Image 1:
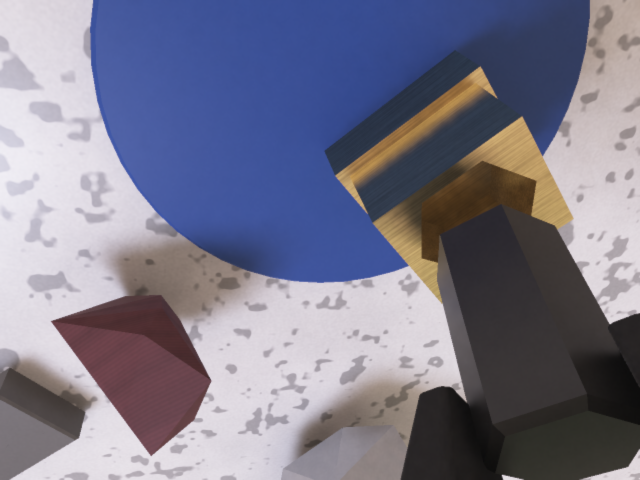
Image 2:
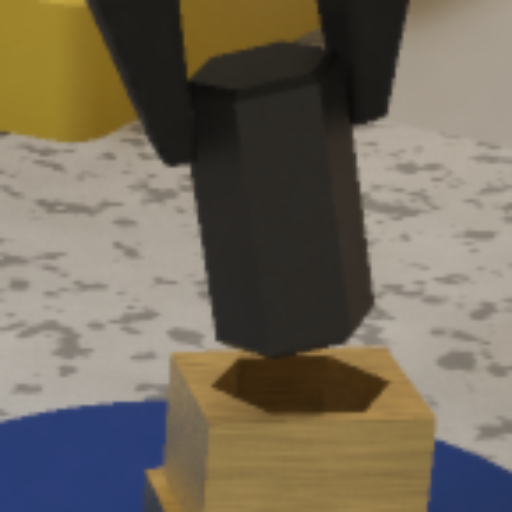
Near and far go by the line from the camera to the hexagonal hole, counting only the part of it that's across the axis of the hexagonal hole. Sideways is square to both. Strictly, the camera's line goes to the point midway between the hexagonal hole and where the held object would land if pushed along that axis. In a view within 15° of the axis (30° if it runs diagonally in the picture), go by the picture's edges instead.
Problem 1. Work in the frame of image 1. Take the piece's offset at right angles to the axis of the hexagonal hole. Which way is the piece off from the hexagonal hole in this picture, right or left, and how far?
Left, 1.1 mm

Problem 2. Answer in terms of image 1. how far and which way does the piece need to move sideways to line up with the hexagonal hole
1.1 mm right

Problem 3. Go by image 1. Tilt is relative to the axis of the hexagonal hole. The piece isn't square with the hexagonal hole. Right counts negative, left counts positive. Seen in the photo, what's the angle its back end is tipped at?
11.8°

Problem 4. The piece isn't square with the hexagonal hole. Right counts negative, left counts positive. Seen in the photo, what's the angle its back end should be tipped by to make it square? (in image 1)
-11.8°
